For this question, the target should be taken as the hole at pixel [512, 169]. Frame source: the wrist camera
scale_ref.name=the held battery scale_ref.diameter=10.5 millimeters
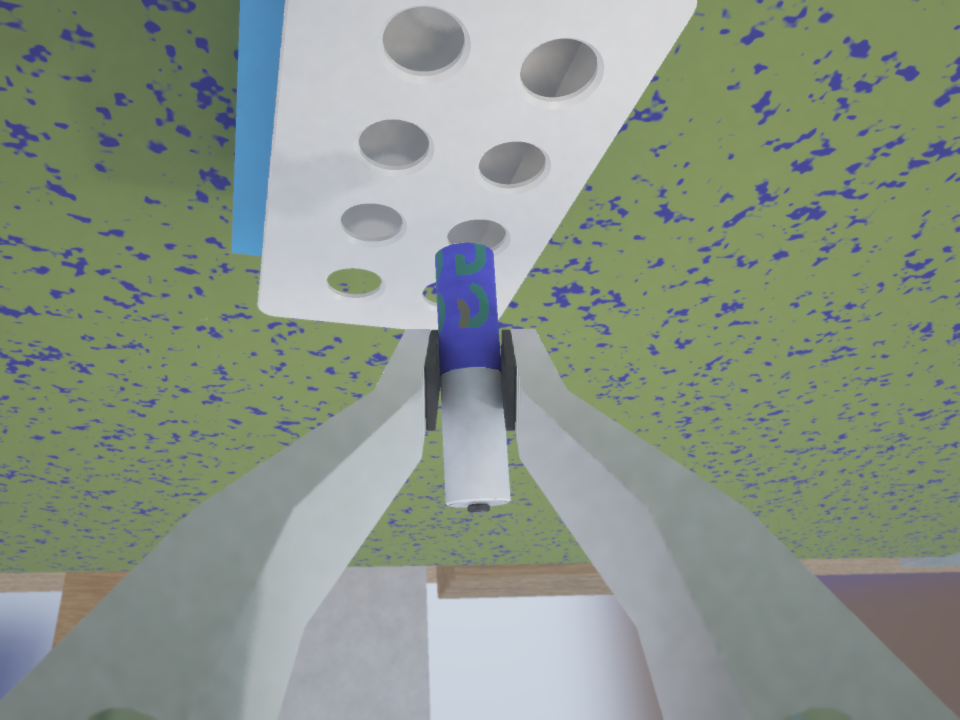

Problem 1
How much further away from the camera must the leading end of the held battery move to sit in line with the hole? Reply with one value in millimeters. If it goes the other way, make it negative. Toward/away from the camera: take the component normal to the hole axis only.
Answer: 4

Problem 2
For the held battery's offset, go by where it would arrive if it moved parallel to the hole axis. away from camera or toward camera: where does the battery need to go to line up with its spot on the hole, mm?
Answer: away from camera, 4 mm

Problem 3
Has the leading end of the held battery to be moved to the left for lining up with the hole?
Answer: No

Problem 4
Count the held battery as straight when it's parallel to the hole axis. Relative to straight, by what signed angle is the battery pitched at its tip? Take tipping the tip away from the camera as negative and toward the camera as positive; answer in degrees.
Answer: +12°

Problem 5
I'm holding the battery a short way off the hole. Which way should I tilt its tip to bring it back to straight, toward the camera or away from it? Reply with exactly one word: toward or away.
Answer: away

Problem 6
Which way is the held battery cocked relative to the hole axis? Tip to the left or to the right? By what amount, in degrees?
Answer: 1 deg right
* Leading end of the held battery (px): (464, 253)
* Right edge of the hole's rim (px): (546, 166)
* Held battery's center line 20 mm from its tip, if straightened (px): (470, 352)
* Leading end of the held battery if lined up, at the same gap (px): (522, 260)
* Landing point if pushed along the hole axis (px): (458, 161)
